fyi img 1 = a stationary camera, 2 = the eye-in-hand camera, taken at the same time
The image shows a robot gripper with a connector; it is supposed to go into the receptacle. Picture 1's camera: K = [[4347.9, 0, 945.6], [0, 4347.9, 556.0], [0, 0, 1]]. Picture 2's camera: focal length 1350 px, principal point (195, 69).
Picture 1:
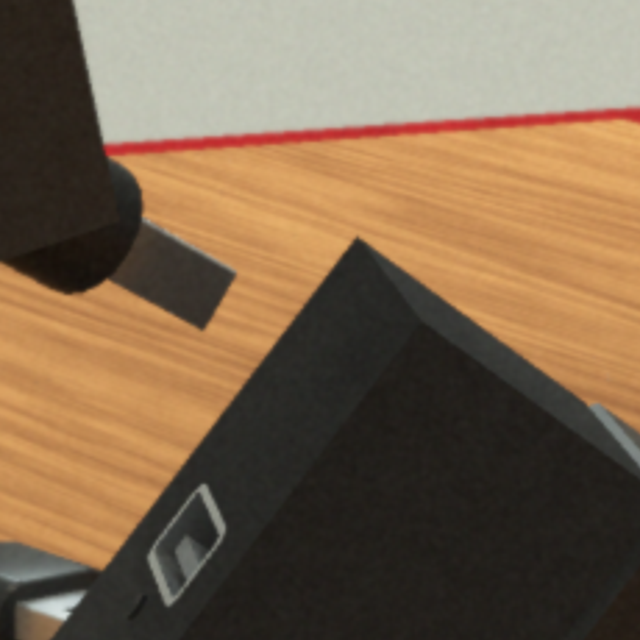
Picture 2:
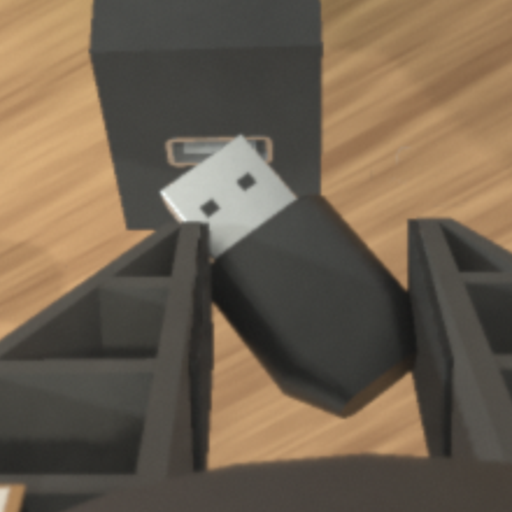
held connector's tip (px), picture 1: (164, 269)
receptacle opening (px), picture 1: (186, 544)
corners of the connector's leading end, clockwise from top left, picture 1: (124, 206), (240, 273), (206, 333), (90, 265)
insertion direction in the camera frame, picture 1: [0.75, 0.55, 0.37]
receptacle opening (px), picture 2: (219, 151)
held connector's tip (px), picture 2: (203, 170)
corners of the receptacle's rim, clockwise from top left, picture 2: (170, 141), (266, 139), (267, 160), (173, 163)
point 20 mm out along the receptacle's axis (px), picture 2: (219, 285)
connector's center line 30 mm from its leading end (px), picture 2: (360, 360)
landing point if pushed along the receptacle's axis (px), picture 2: (204, 89)
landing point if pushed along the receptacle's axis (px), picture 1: (311, 373)
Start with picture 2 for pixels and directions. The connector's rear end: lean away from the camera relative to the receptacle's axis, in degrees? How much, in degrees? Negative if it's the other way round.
-0.9
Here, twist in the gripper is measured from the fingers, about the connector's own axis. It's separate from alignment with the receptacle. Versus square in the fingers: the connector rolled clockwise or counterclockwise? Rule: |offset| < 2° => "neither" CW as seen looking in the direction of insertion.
counterclockwise
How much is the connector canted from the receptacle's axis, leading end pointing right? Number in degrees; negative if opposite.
-35.0
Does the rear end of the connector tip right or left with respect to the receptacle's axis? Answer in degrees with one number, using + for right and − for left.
35.0
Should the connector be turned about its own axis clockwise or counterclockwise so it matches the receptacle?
clockwise
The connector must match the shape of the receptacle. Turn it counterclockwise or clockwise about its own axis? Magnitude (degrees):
clockwise, 8.1°
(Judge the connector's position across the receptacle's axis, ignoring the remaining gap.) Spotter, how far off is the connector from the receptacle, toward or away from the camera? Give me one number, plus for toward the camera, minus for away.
+13.9 mm
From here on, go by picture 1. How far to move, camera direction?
0.6 mm away from the camera.
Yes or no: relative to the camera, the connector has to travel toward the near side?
No
